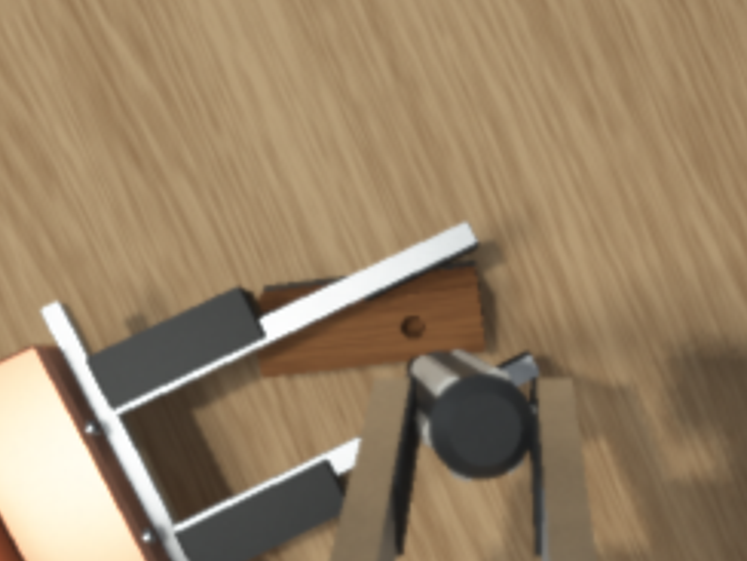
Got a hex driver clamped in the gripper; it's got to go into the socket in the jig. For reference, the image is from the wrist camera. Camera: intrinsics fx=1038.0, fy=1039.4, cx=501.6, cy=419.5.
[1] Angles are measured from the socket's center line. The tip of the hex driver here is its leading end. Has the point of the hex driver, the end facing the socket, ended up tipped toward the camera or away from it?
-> Away from it
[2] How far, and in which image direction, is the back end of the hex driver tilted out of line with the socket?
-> 6° to the right
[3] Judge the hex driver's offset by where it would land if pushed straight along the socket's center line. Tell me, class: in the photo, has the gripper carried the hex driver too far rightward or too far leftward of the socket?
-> It has carried it too far rightward.
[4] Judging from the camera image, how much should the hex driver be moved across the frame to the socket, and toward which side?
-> 2.9 mm toward the left
